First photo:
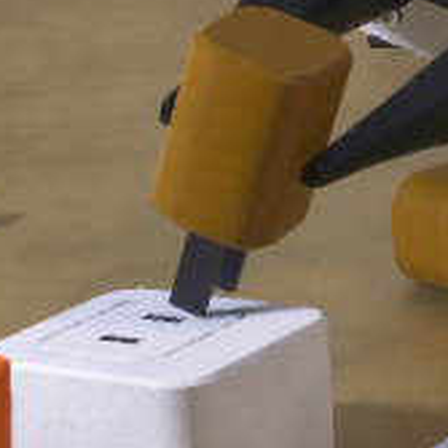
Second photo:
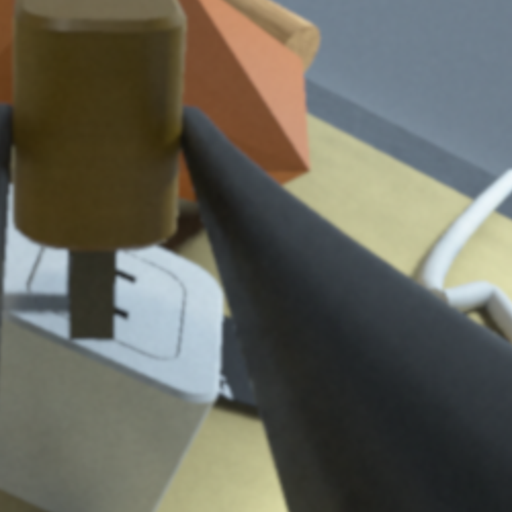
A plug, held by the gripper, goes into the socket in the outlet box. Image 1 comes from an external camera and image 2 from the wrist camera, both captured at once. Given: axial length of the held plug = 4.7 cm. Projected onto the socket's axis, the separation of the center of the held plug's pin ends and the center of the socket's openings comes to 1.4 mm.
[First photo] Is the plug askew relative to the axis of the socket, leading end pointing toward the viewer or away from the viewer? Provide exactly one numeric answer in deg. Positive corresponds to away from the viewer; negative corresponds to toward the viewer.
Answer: 12
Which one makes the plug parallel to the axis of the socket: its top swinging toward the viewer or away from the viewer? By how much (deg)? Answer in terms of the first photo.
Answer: away, 12°
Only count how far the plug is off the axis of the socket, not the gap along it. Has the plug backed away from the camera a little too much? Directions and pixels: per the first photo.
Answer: Yes
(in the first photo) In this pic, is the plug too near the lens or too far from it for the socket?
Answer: Too far
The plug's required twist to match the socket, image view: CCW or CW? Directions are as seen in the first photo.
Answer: CW
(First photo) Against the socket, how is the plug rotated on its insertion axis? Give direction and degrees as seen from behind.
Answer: Anticlockwise 10°
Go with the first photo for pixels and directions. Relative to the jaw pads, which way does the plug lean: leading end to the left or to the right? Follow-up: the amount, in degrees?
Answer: 0°
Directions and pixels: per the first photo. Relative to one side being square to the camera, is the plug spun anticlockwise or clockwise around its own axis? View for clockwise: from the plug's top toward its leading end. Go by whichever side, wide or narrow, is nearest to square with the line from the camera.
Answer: clockwise
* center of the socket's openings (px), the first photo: (142, 328)
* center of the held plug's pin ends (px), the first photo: (202, 298)
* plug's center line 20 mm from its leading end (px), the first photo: (233, 191)
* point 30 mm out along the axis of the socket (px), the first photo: (128, 148)
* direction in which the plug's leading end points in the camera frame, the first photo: [-0.25, 0.85, 0.47]
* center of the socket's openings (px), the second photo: (110, 288)
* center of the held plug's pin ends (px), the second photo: (89, 317)
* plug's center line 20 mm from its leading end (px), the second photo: (92, 187)
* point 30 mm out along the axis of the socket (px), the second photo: (188, 121)
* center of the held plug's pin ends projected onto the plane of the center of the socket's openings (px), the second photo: (85, 325)
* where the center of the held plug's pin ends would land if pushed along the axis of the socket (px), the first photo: (202, 306)
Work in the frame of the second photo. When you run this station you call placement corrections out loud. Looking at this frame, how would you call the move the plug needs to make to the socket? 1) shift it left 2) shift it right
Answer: 2
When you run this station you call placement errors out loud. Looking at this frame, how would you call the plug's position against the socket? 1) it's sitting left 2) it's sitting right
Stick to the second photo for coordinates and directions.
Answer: 1
